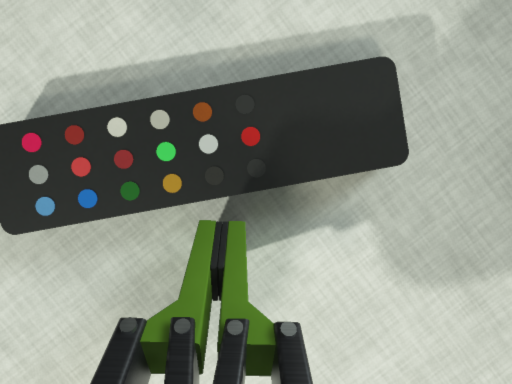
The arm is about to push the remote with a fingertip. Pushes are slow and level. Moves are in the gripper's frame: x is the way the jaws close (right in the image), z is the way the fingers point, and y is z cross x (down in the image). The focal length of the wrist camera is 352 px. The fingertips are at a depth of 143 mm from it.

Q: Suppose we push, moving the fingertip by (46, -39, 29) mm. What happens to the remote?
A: It slides, and turns counterclockwise by about 15° (seen from above).

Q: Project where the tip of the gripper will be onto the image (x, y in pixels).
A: (340, 122)

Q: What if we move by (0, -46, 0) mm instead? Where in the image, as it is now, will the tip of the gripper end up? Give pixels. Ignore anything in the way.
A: (219, 140)
